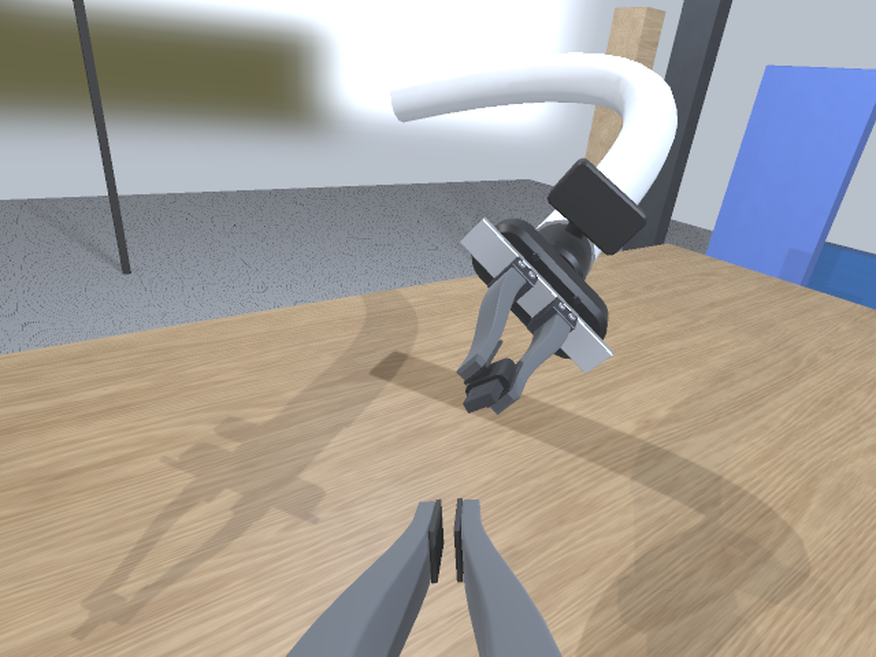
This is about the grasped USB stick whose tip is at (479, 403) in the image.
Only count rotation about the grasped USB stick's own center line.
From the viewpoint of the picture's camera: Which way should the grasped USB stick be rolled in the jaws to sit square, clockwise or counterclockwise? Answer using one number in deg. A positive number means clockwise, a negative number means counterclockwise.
-16
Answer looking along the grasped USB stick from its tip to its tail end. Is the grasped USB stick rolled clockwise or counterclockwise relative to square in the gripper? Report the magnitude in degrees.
Clockwise, 16°
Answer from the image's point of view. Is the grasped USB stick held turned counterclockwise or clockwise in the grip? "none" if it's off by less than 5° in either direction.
Clockwise
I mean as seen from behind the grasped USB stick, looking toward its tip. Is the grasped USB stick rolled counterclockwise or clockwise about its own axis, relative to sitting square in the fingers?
Counterclockwise
